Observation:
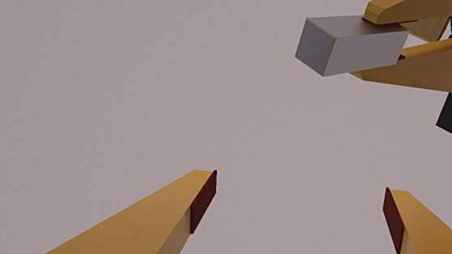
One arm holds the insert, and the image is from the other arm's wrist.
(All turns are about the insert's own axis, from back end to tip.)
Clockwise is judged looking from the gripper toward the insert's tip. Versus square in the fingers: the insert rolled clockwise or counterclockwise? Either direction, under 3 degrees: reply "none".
counterclockwise
